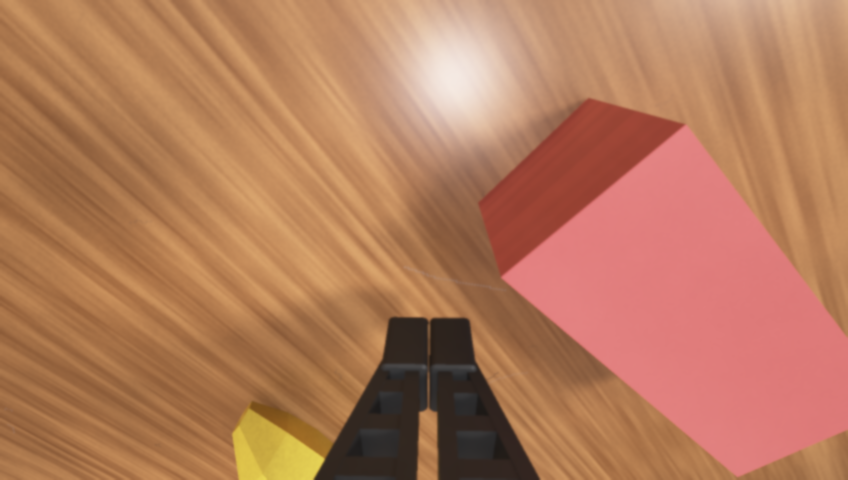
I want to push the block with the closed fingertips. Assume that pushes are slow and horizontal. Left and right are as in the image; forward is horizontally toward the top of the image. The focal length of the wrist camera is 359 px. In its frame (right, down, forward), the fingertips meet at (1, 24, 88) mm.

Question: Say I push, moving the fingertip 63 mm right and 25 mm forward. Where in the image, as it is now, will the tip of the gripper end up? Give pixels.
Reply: (733, 251)

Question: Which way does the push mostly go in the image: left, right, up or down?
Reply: right

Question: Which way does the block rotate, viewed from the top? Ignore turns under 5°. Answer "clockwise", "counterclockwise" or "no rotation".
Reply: clockwise
